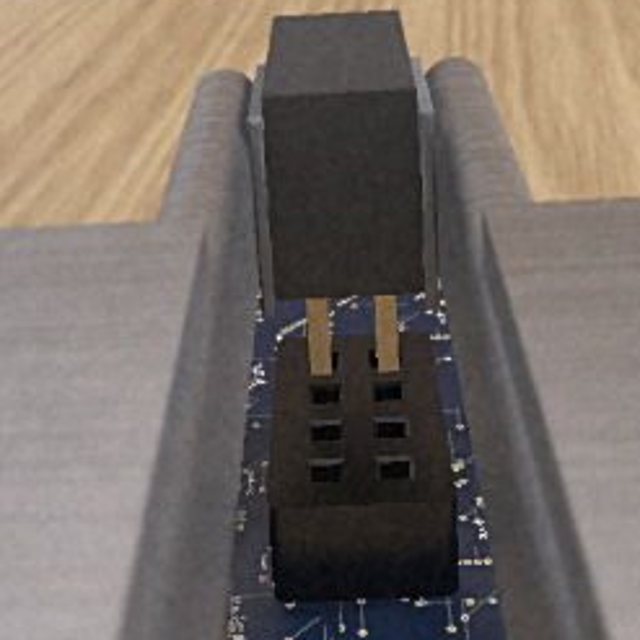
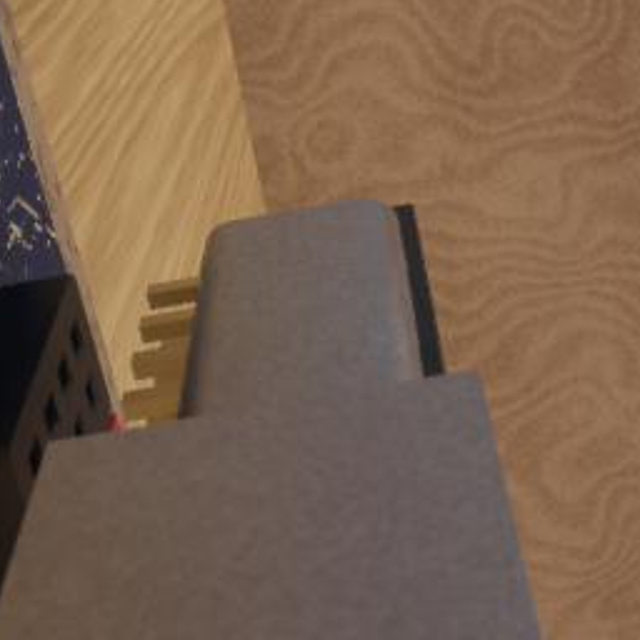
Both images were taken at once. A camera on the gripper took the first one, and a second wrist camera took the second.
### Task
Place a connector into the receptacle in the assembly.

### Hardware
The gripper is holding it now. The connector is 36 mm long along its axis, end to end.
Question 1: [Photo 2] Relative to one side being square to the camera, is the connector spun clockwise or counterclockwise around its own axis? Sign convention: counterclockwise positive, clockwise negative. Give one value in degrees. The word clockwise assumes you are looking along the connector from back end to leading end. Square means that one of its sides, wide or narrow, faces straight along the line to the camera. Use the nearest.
+32.1
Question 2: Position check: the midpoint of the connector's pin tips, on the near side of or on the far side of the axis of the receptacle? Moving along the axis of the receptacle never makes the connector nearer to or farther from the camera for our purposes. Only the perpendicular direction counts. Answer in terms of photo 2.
Far side
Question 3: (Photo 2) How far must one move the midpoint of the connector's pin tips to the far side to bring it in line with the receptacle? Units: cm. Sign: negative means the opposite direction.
-0.6
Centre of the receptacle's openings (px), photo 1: (357, 410)
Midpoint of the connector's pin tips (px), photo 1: (352, 318)
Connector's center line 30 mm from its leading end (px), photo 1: (339, 97)
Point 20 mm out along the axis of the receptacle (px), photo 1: (349, 263)
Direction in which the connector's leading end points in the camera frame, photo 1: [0.06, 0.96, 0.26]
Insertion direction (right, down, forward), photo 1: [0.06, 0.96, 0.26]
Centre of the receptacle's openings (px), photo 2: (67, 425)
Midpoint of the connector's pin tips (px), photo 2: (145, 375)
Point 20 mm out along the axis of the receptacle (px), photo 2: (234, 397)
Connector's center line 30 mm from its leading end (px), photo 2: (384, 333)
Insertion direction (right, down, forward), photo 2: [-0.98, 0.18, 0.03]
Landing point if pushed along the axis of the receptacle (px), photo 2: (78, 387)
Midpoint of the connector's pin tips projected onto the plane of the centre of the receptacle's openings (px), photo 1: (355, 376)
